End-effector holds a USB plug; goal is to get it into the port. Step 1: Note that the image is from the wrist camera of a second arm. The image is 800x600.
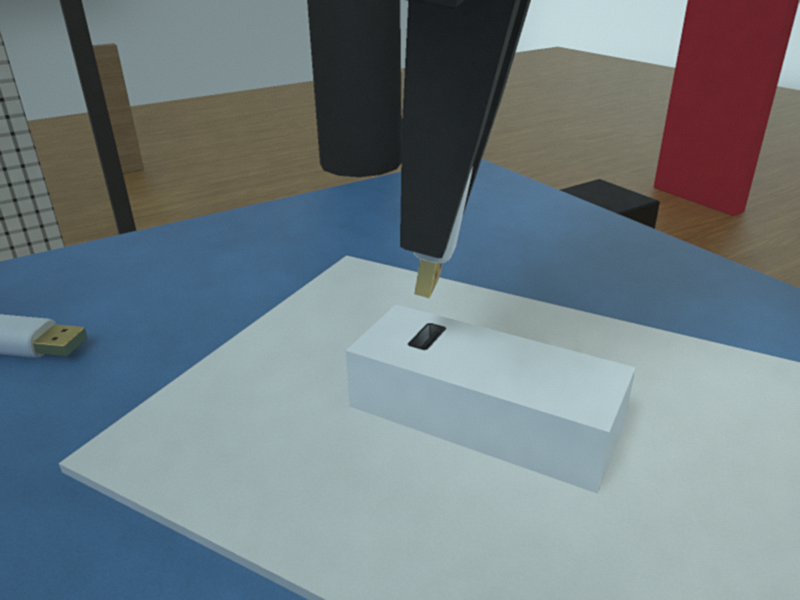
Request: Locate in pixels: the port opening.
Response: [427, 336]
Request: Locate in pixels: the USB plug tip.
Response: [427, 285]
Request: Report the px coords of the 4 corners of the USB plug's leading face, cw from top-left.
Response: [424, 272], [439, 276], [429, 299], [413, 294]
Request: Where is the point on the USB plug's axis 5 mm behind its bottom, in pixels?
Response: [430, 270]
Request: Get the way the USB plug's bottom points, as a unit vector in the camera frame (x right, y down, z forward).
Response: [-0.13, 0.81, 0.58]
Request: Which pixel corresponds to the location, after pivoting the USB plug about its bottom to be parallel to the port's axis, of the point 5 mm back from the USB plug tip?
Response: [427, 269]
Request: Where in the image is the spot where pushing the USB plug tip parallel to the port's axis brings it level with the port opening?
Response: [427, 336]
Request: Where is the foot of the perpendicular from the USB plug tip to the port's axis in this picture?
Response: [427, 285]
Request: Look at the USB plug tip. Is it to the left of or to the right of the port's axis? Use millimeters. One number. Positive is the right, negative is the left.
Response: -0.1
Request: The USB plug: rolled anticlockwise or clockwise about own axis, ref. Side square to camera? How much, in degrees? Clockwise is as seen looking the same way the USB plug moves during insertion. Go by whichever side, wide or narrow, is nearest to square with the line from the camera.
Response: Clockwise, 9°
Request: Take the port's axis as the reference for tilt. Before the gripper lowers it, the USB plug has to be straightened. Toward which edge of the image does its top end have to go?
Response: Left
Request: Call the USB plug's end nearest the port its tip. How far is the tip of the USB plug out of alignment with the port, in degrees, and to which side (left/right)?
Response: 9 degrees, left
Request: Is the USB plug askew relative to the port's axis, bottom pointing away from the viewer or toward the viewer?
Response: Away
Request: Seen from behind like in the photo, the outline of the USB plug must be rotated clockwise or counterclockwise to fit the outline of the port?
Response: clockwise
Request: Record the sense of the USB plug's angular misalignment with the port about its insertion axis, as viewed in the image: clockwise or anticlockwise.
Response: anticlockwise
